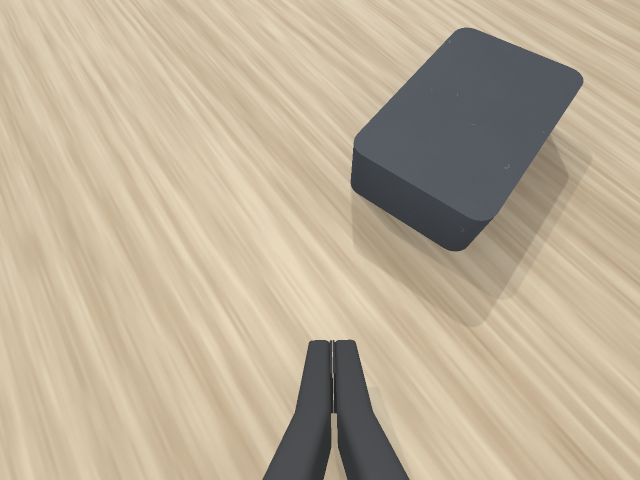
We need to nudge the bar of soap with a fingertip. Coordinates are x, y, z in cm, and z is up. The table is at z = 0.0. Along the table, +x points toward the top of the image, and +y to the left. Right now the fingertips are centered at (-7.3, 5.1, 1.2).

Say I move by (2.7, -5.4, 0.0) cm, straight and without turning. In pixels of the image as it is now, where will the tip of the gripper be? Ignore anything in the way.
(485, 277)

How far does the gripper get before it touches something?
All the way

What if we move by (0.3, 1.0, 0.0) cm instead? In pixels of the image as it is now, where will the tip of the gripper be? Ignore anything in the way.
(300, 351)
